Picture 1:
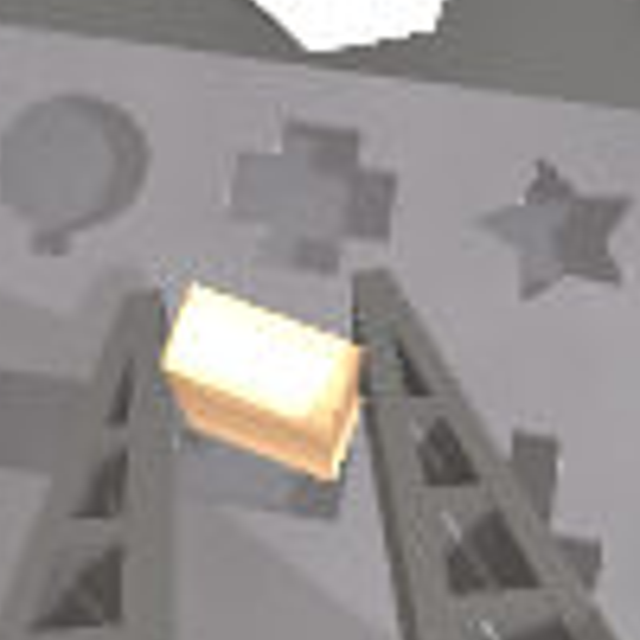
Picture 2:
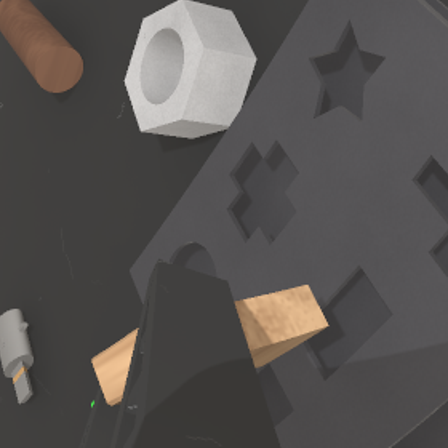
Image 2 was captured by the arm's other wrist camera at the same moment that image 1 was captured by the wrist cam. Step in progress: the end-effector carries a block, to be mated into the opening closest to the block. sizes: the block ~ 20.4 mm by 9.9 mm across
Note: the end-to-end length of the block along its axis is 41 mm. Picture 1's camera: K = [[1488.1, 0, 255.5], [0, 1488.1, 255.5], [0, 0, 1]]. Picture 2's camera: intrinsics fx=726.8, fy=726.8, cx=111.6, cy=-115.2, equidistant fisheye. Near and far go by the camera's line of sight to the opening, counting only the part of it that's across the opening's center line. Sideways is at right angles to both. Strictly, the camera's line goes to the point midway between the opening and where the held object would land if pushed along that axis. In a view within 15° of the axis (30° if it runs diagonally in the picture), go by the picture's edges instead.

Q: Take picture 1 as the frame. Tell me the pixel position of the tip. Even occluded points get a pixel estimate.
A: (275, 421)
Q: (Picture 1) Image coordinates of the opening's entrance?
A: (260, 459)
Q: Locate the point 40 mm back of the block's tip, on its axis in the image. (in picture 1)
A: (261, 358)
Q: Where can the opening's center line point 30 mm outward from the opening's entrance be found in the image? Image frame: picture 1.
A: (252, 387)
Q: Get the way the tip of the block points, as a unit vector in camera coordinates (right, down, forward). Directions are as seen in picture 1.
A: [0.05, 0.28, 0.96]
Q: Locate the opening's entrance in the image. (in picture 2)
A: (342, 324)
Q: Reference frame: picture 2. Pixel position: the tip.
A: (287, 326)
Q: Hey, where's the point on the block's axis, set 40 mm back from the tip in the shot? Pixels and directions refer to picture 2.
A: (134, 363)
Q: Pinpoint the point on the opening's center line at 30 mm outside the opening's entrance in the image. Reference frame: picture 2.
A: (239, 335)
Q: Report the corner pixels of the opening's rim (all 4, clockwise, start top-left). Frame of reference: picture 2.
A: (359, 264), (392, 314), (324, 381), (296, 332)
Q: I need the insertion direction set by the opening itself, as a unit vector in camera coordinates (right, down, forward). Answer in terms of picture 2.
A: [0.86, 0.29, 0.42]
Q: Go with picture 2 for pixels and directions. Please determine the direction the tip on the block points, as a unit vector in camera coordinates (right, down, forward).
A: [0.80, 0.23, 0.56]
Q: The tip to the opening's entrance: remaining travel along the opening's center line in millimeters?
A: 19.4 mm
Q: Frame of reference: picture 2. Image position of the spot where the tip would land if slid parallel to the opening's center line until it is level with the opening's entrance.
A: (350, 318)
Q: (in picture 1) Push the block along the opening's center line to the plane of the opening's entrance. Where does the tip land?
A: (278, 464)
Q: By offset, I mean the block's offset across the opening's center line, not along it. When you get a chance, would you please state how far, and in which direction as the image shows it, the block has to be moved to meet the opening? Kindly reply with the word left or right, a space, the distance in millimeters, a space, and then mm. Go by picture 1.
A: left 2.6 mm
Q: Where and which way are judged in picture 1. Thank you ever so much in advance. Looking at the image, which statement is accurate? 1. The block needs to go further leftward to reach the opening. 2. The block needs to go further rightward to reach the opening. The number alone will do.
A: 1
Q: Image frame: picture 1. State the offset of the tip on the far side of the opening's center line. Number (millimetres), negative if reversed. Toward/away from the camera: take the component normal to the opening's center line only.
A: -1.1
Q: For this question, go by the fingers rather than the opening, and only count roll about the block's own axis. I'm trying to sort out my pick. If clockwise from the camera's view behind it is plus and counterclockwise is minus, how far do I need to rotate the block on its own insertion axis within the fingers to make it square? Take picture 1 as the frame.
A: -27°
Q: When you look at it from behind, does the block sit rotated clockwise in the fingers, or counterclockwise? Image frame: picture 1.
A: clockwise
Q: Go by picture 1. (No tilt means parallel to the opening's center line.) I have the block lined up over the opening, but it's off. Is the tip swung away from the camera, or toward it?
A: Away from the camera.
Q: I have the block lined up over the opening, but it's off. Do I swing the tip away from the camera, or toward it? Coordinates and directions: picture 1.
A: Toward the camera.
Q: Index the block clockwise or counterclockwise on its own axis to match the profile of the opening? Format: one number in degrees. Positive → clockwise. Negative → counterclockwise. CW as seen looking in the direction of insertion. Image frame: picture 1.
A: -12
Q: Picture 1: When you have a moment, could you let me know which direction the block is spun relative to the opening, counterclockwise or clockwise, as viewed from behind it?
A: Clockwise
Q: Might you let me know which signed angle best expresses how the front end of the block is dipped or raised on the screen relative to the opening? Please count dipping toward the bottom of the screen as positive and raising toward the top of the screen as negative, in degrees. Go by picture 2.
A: -7°
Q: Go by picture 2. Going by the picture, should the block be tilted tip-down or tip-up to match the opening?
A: tip-down
